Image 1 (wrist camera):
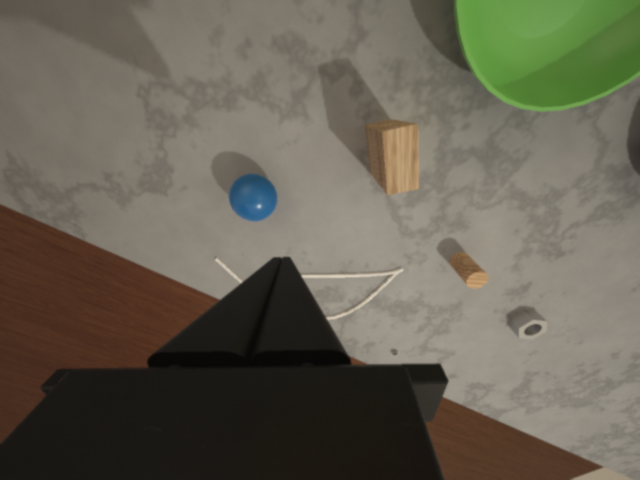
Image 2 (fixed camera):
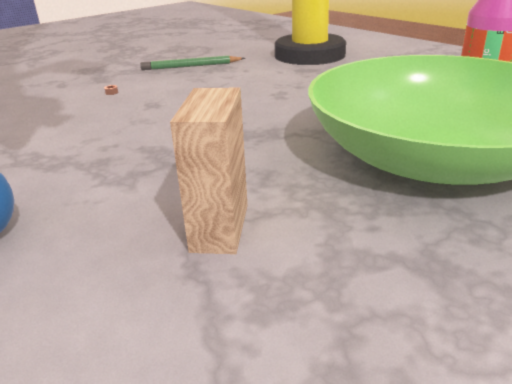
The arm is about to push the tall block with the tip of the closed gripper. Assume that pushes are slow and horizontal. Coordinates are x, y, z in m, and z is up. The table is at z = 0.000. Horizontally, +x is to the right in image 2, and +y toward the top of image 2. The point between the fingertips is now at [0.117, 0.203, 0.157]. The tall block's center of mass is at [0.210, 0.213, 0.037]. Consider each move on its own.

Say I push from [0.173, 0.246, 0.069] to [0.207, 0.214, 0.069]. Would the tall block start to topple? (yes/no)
yes

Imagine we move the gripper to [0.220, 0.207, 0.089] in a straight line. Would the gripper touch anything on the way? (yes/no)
no
